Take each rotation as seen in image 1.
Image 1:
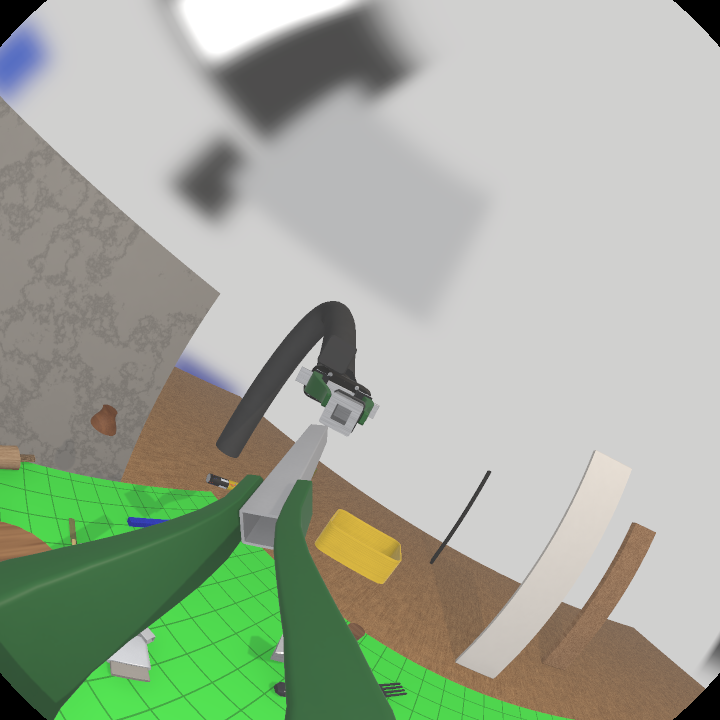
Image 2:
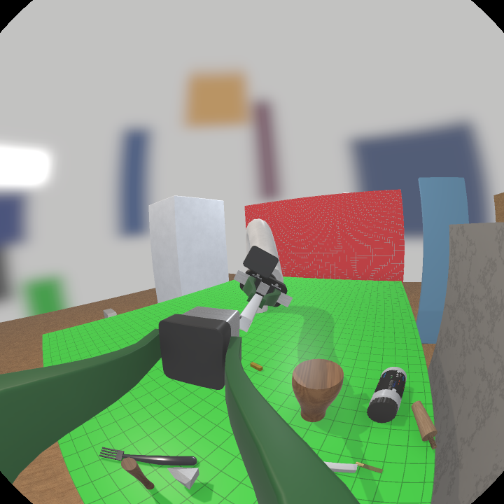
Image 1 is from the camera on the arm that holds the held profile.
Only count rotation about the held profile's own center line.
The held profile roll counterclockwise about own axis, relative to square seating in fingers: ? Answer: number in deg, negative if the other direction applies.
-2.8

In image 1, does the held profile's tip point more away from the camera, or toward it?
away
